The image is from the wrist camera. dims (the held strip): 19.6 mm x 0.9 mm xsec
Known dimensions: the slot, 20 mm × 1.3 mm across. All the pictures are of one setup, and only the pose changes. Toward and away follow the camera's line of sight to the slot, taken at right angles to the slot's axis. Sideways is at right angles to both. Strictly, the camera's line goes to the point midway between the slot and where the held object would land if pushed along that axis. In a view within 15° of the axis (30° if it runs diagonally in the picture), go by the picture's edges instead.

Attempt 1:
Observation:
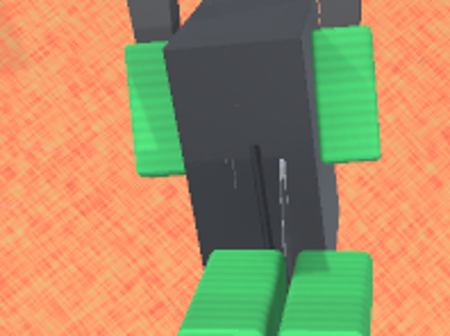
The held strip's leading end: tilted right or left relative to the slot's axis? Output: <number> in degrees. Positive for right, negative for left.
-5
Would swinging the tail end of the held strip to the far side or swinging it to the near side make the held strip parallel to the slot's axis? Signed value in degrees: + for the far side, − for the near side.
+5
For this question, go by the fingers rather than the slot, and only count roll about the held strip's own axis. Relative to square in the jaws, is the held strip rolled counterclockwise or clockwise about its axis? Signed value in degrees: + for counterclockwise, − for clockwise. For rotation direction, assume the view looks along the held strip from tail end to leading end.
0
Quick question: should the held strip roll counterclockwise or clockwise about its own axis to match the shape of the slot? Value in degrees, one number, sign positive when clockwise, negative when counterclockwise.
-4
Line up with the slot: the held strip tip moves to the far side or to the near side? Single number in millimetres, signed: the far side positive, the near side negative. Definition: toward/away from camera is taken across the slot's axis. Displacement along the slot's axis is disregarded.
-0.5

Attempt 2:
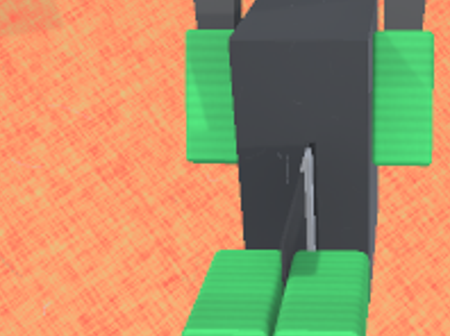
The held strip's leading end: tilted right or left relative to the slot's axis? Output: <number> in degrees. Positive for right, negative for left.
0
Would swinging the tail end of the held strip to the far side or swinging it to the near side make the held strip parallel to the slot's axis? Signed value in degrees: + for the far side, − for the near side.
0
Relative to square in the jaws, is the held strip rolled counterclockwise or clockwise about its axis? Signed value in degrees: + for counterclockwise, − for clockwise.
0
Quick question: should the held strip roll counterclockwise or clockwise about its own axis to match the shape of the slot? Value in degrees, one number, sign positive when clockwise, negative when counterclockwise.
0
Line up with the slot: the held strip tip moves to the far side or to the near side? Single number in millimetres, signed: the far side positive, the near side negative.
0.0

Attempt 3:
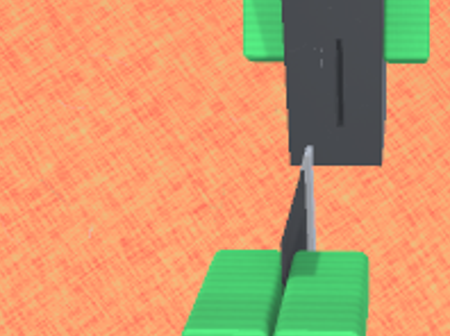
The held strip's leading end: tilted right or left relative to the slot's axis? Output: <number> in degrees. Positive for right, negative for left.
0
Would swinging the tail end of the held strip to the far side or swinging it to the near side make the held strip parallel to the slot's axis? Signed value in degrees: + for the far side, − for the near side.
0
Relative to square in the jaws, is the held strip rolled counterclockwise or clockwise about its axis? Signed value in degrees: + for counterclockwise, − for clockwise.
0
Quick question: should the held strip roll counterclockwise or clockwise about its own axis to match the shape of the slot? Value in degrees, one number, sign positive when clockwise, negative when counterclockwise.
0

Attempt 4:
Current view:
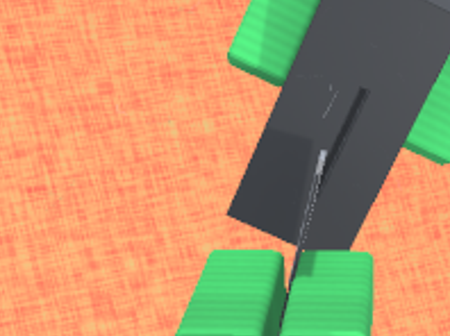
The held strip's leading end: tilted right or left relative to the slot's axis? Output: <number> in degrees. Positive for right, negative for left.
+1
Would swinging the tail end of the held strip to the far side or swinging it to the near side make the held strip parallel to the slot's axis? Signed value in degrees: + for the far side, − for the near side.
-4
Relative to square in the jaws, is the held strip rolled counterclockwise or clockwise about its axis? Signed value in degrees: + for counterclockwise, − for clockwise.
-15
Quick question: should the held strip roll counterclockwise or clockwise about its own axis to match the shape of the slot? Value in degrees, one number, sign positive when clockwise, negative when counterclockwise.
+11
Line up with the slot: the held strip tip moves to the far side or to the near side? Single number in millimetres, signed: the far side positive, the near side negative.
-10.2

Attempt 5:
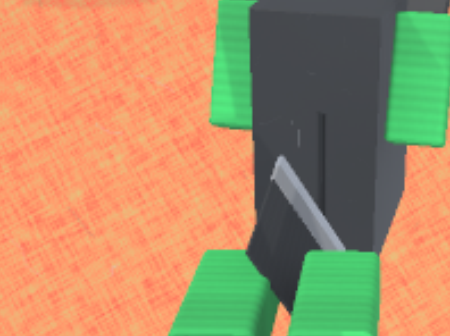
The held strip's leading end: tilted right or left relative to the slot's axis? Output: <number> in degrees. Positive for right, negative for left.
-7
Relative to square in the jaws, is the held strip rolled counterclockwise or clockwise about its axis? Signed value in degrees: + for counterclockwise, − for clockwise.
+31
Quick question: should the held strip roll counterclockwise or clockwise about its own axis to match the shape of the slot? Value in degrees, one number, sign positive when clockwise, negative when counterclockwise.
+33
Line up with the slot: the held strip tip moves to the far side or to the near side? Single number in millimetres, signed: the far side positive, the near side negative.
-1.8

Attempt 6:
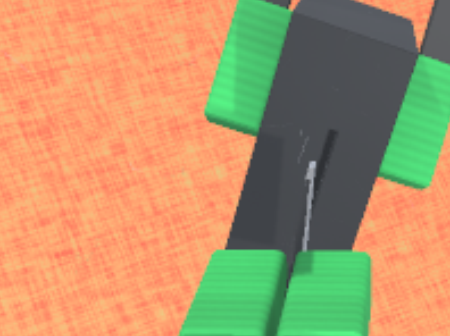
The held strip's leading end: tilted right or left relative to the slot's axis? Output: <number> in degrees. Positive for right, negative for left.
0
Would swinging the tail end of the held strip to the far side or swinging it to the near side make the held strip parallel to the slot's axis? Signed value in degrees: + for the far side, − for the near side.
0
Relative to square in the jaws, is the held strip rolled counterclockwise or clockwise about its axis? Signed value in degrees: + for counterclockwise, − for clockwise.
-7
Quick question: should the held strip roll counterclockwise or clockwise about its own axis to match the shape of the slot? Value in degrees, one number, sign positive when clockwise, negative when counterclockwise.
+11
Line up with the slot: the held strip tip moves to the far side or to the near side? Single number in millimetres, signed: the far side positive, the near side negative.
-3.1

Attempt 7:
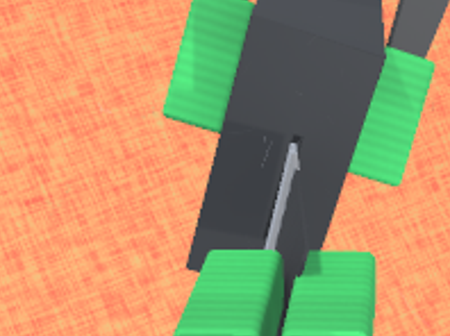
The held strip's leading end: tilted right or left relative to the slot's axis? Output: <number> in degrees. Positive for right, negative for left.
-7
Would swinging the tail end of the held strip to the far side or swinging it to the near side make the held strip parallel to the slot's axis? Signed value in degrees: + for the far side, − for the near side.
-1
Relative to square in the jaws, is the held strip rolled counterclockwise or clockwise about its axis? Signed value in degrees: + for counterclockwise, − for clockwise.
-16
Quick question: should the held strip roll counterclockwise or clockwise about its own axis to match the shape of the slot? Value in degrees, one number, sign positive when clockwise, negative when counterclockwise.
+3
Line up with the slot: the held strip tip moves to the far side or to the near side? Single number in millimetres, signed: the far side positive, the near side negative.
0.0

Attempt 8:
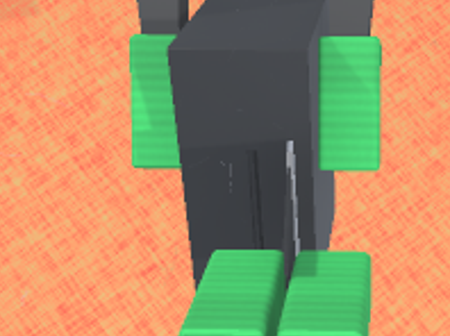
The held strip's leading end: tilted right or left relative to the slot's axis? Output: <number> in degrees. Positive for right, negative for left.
-6
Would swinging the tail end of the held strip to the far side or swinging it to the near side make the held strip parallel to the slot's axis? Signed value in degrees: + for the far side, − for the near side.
0
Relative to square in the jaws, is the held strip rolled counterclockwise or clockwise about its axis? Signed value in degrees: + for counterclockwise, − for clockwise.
0
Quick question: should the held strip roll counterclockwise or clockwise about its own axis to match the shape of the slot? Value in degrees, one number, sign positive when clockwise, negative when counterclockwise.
0
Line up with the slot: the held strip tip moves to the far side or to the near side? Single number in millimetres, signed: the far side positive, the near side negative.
+4.3
